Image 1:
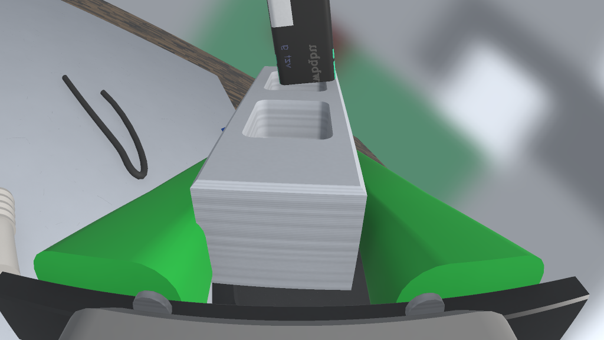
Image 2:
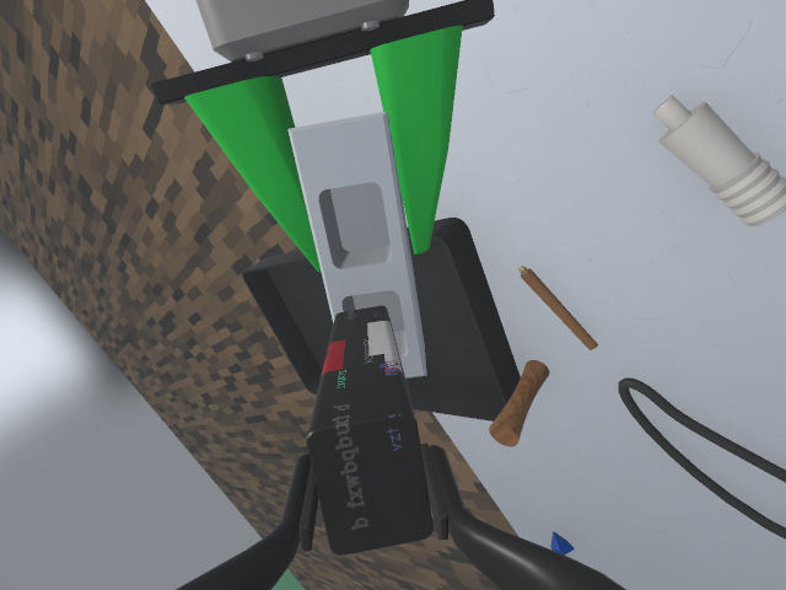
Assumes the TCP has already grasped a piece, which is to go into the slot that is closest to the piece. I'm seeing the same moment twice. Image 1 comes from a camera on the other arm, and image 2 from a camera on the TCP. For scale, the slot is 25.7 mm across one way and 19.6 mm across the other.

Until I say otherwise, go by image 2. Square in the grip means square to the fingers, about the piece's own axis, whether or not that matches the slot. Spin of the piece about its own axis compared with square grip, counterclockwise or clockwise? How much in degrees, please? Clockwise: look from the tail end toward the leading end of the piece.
7° counterclockwise

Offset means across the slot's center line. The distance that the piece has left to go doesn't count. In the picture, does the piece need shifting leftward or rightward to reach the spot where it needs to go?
It needs shifting rightward.

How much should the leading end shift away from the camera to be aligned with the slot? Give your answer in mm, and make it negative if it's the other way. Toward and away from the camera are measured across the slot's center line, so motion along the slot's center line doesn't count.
-5

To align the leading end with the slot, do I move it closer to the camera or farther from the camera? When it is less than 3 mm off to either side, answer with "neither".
closer

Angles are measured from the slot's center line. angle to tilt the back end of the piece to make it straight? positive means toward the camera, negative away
-11°

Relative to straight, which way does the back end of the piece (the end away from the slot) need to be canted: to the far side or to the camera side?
Far side
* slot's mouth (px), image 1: (296, 80)
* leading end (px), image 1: (308, 69)
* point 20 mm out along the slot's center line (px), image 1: (298, 21)
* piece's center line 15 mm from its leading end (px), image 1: (303, 27)
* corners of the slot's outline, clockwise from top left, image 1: (272, 70), (324, 72), (327, 91), (262, 89)
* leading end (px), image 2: (366, 342)
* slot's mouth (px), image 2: (375, 327)
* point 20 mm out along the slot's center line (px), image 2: (370, 357)
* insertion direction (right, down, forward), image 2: [0.03, -0.37, 0.93]
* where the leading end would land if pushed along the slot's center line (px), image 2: (367, 338)
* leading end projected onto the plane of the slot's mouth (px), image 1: (307, 77)

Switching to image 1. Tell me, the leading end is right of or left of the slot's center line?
right

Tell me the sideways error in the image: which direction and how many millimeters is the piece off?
Right, 4 mm

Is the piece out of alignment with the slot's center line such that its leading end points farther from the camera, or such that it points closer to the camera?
farther

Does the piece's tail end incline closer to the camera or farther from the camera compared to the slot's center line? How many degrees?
9° closer
